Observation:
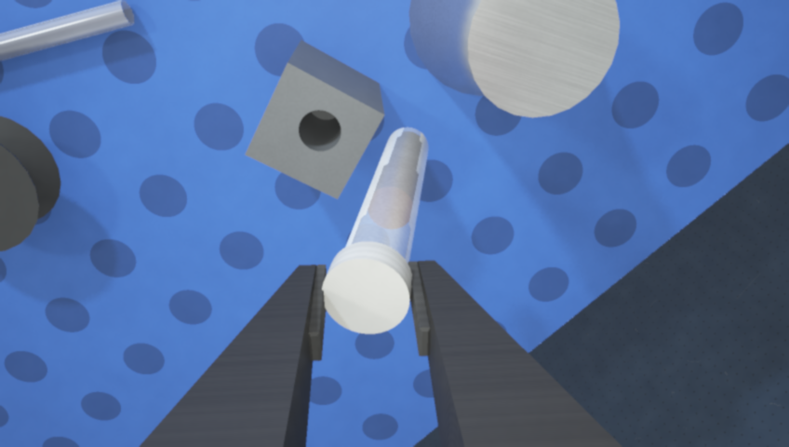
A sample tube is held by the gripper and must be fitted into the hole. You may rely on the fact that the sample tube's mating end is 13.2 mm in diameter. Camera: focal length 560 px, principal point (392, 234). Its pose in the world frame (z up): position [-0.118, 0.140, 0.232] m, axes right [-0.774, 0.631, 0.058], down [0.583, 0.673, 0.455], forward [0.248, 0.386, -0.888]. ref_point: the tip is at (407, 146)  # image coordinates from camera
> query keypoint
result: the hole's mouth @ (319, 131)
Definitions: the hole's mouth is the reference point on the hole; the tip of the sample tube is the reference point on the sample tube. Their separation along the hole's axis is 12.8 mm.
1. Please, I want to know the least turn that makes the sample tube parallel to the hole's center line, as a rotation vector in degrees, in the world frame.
[-7, -7, 0]

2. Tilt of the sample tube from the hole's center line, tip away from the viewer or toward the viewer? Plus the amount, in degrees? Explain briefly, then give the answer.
Tip at (407, 146)
50 mm back along its center line: (389, 210)
If it were straight, that would be at (425, 213)
The difference has a component of 2.3 px toward the viewer
At about 3.81 px/mm, that's 2.3 / 3.81 = 0.6 mm
Its back end leans asin(0.6 / 50) = 1° that way, so its tip points away from the viewer
=> away, 1°

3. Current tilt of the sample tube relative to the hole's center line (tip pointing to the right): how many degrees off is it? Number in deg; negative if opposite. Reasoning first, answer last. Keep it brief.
Tip at (407, 146)
50 mm back along its center line: (389, 210)
If it were straight, that would be at (425, 213)
The difference has a component of 35.0 px to the left
At about 4.18 px/mm, that's 35.0 / 4.18 = 8.4 mm
Its back end leans asin(8.4 / 50) = 10° that way, so its tip points to the right
=> 10

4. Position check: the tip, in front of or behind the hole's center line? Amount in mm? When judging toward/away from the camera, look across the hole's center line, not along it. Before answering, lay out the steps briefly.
Tip at (407, 146), hole at (319, 131)
Gap along the axis ≈ 12.8 mm
Pushed straight in, it lands at (404, 134)
Its miss has a component of 5.8 px away from the viewer
Scale that way ≈ 2.9 px/mm
Offset = 5.8 / 2.9 = 2.0 mm
=> behind, 2.0 mm

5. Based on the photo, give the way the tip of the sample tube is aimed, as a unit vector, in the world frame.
[-0.12, 0.11, -0.99]
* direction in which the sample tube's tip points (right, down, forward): [0.11, -0.44, 0.89]
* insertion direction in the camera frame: [-0.06, -0.46, 0.89]
